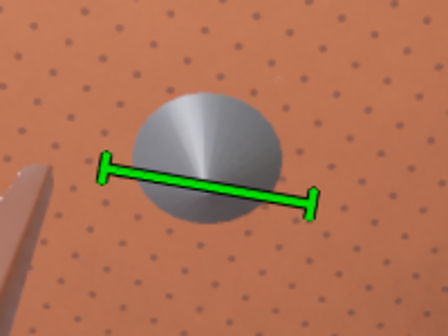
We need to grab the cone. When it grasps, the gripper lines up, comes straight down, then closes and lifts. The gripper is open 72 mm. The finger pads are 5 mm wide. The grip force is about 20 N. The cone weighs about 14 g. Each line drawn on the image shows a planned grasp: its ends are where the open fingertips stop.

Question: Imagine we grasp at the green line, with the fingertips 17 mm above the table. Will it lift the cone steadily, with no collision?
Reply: No
